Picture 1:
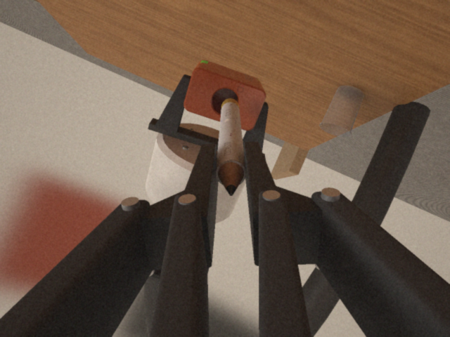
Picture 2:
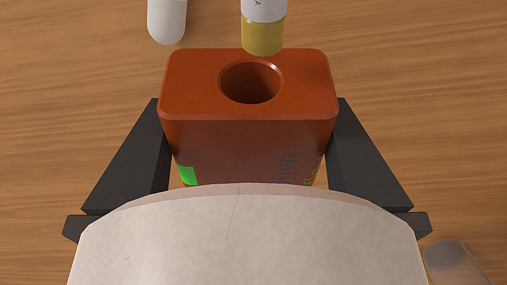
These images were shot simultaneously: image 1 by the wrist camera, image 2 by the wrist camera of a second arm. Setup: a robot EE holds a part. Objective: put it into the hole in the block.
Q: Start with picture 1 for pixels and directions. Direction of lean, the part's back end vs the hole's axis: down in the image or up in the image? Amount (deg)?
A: 0°
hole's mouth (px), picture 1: x=225, y=102
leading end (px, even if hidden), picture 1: x=230, y=106
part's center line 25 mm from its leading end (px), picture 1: x=230, y=117
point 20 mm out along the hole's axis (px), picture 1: x=224, y=110
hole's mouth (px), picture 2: x=250, y=79
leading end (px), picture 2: x=262, y=45
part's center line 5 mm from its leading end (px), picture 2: x=262, y=30
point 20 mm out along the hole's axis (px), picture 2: x=250, y=22
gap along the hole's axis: 12 mm
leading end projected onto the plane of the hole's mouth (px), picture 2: x=261, y=77
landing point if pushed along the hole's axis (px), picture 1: x=230, y=102
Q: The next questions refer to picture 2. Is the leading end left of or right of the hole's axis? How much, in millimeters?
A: 3 mm right
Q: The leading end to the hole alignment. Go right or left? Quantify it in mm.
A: 3 mm left
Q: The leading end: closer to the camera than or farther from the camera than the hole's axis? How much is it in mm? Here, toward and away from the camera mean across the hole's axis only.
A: 1 mm farther
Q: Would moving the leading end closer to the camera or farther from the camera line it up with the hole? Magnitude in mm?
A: 1 mm closer
